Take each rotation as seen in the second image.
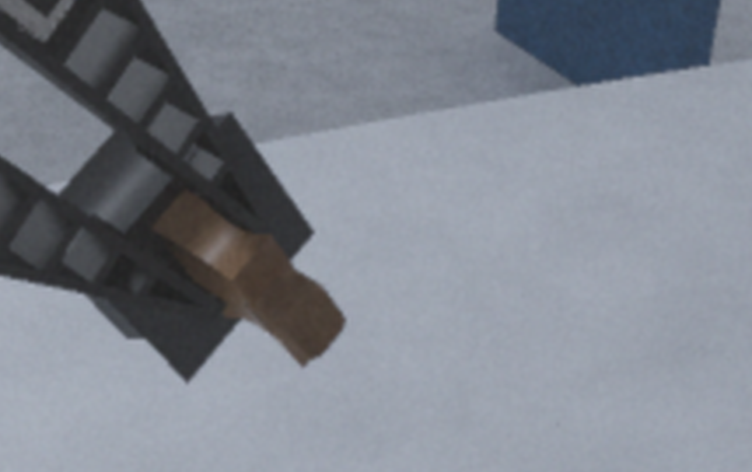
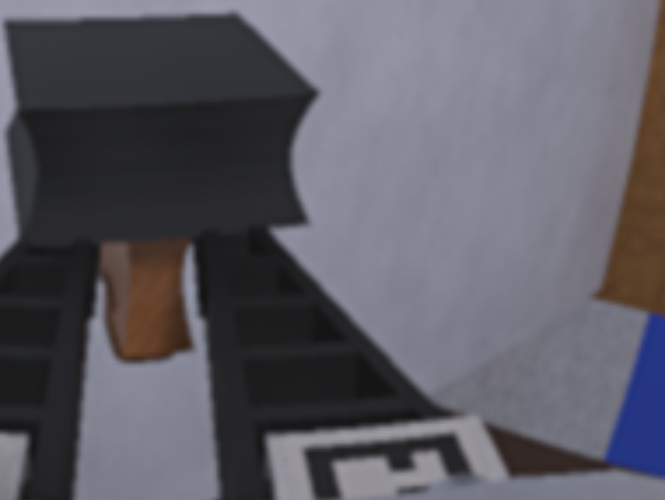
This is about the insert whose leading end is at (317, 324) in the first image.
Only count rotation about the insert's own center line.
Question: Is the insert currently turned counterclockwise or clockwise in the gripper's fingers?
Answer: Counterclockwise

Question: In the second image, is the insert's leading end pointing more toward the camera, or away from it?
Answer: Away

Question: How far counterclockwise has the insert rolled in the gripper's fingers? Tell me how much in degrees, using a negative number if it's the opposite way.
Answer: 10
